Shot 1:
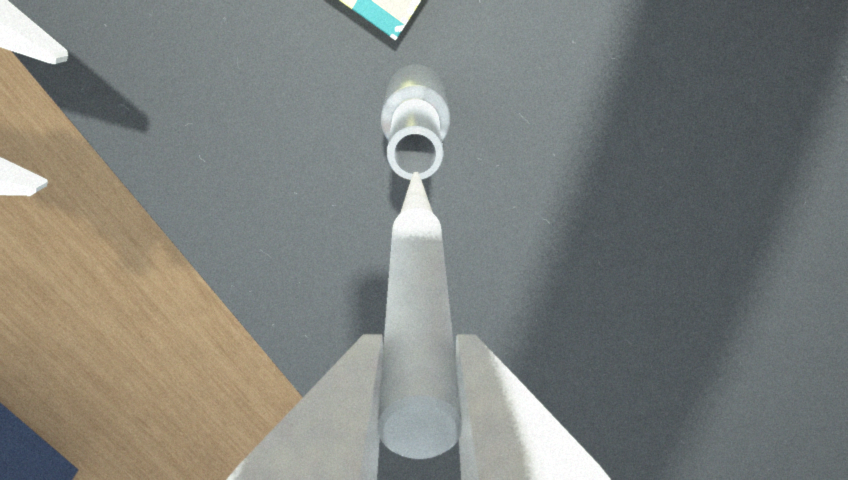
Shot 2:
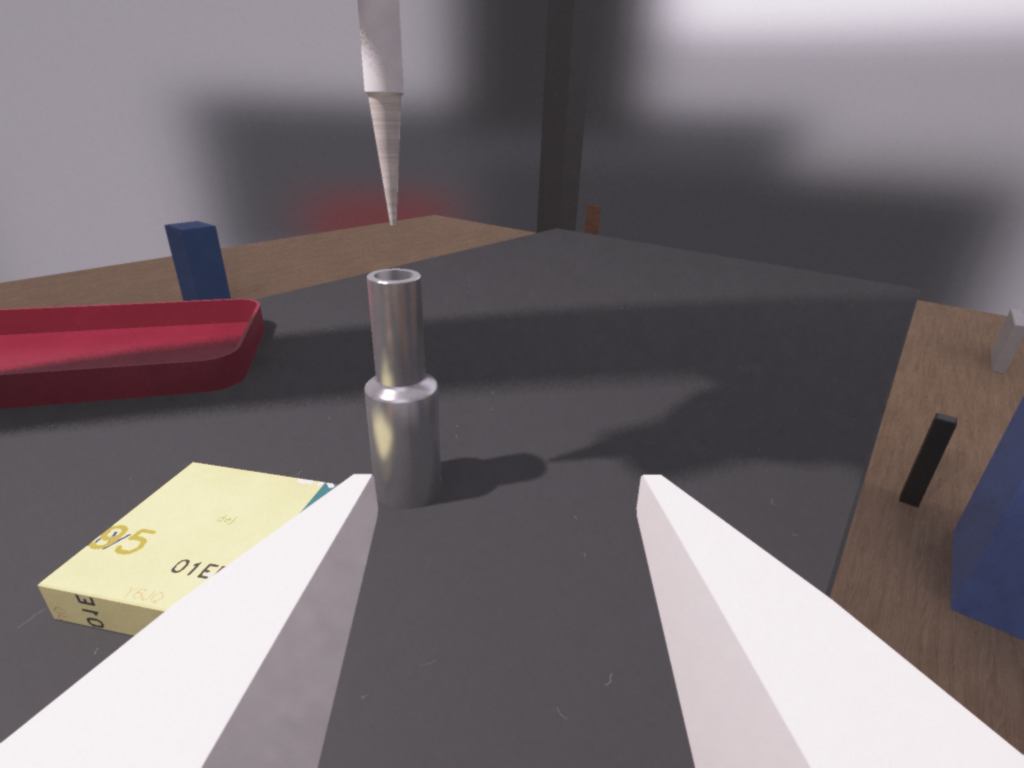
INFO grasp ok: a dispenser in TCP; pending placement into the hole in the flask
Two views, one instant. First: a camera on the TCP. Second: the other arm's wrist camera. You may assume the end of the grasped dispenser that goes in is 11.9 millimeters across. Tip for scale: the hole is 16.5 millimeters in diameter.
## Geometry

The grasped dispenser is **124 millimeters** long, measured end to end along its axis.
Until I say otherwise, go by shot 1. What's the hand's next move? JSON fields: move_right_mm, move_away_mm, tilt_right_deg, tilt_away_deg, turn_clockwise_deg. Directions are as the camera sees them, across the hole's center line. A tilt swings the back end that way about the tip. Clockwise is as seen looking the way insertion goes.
{"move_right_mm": -0.4, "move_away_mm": -1.2, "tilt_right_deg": 0, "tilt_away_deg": 0, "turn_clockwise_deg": 0}
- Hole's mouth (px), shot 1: (415, 154)
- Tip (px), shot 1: (415, 174)
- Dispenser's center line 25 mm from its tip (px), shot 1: (416, 201)
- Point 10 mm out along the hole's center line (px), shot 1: (415, 162)
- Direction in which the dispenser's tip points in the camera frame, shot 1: [-0.02, -0.45, 0.89]
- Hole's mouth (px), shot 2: (394, 275)
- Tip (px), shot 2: (393, 224)
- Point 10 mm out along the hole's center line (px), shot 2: (392, 251)
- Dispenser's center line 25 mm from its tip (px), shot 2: (388, 157)
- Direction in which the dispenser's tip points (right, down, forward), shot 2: [-0.03, 0.90, 0.44]
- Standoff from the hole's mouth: 20.6 mm
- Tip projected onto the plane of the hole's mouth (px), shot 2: (396, 274)
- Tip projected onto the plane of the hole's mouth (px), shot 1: (416, 157)
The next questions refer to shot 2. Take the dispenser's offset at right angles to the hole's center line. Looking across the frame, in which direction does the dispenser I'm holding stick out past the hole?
To the right.
